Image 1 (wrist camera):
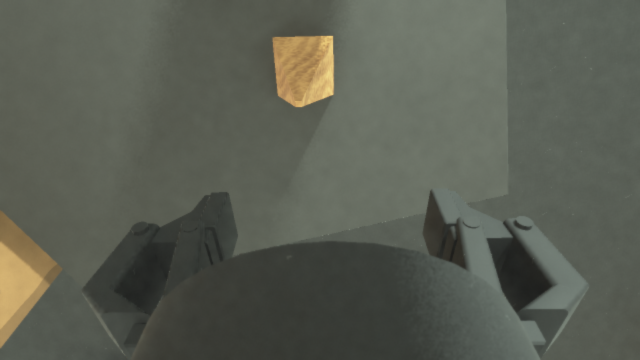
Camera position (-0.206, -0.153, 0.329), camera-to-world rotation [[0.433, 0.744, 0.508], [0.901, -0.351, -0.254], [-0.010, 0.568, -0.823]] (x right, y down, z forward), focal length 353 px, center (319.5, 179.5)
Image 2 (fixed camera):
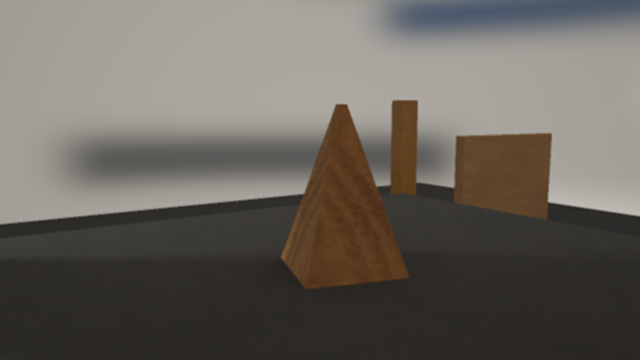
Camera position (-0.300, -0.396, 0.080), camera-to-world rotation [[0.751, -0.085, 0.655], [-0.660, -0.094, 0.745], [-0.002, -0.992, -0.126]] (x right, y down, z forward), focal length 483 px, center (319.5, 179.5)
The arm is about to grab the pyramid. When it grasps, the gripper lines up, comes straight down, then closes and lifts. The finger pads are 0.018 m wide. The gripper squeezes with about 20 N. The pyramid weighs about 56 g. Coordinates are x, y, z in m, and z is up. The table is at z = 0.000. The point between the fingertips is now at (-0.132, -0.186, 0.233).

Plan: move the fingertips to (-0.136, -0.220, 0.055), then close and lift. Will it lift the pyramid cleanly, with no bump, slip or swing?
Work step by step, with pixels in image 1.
Open fingertips: (242, 79) and (328, 76)
Their height above the table: 0.055 m
Way in: clear.
The fingers overlap it by 0.032 m from their tips.
Width at the pads: 0.022 m
Once gripped, the pads press on it about 15° from head-on.
Weight: about 56 g
Center of mass: (302, 75), 0.006 m horizontally from the middle of where it's gripped
The pads can hold that.
Answer: Yes.
